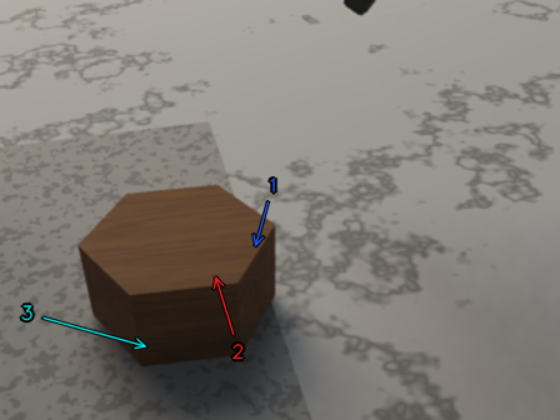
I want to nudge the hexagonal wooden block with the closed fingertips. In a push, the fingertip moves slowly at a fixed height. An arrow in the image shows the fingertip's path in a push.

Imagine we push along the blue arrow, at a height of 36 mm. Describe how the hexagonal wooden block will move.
It slides, and turns clockwise by about 20° (seen from above).

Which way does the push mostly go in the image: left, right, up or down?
down

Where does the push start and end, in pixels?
From (268, 201) to (255, 245)
